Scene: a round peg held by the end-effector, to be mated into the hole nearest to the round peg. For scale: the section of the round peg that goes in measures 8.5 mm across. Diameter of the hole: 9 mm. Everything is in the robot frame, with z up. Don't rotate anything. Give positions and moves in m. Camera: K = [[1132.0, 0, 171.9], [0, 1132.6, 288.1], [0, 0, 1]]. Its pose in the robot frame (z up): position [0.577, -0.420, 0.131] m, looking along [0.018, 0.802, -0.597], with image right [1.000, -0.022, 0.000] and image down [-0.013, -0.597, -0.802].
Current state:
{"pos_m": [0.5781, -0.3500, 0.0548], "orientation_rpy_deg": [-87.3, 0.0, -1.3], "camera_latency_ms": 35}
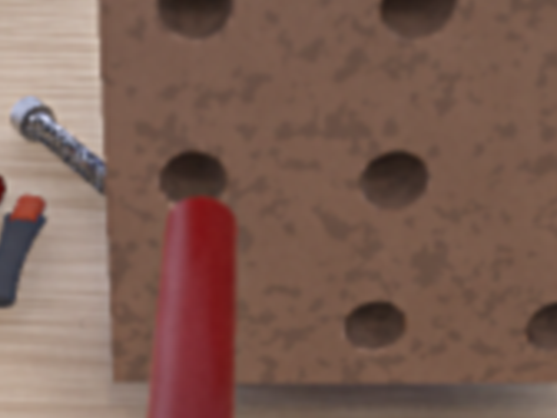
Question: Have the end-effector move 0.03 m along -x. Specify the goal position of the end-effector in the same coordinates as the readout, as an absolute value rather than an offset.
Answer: [0.5481, -0.3500, 0.0548]
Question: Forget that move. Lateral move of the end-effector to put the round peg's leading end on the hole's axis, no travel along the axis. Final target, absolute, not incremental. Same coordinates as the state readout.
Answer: [0.5774, -0.3500, 0.0511]
